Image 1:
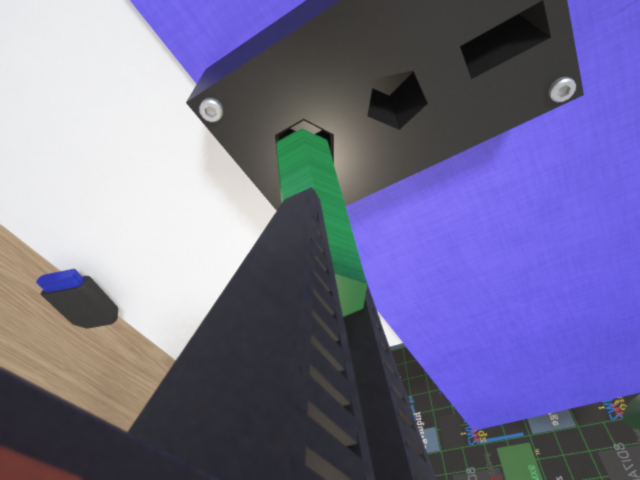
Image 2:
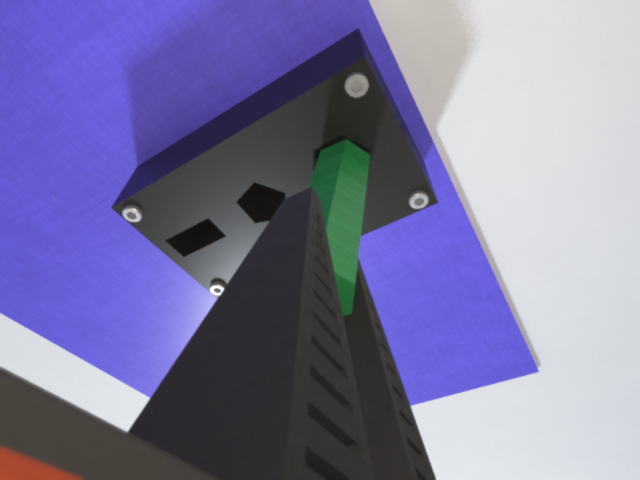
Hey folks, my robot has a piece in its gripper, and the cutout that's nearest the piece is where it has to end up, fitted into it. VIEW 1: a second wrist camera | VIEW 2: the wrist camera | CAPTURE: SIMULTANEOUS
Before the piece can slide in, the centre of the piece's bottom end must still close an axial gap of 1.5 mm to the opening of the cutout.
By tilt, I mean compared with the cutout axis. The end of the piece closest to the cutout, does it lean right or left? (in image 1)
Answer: It leans left.
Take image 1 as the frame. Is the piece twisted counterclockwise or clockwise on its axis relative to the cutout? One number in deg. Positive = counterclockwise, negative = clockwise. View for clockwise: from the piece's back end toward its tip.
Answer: -2.5
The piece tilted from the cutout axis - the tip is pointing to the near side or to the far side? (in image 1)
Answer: near side
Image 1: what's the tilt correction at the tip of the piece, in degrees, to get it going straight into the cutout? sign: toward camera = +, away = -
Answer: -2.2°
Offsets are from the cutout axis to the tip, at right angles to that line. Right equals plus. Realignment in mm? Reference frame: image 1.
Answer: 0.9 mm
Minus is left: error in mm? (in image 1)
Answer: -0.9 mm
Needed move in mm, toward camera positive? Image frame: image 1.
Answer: 0.8 mm
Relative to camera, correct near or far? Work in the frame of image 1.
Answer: Near
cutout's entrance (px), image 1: [305, 149]
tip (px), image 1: [301, 154]
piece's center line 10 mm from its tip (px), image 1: [305, 172]
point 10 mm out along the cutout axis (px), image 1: [303, 166]
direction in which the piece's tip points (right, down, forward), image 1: [-0.14, -0.70, 0.70]
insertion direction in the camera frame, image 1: [0.00, -0.67, 0.75]
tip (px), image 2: [344, 165]
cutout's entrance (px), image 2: [341, 164]
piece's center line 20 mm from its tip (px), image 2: [337, 198]
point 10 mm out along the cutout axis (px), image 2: [342, 181]
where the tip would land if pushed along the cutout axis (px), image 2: [344, 162]
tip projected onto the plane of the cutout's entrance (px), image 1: [302, 151]
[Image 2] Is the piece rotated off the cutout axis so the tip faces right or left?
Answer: right
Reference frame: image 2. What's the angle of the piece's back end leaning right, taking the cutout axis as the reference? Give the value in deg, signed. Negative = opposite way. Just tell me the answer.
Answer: -7.8
